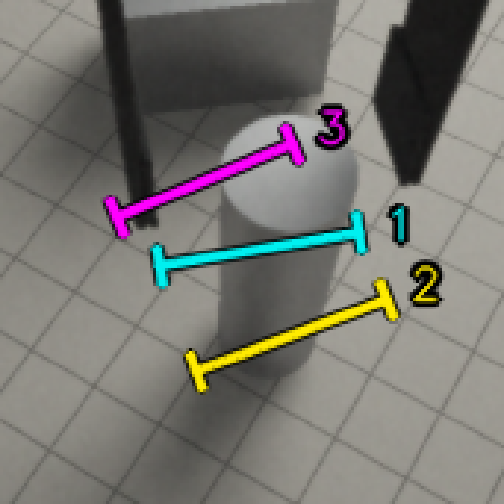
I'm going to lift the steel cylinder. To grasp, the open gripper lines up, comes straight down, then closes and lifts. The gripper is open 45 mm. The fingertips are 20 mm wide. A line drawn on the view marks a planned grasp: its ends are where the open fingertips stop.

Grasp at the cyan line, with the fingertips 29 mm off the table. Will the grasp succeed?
Yes
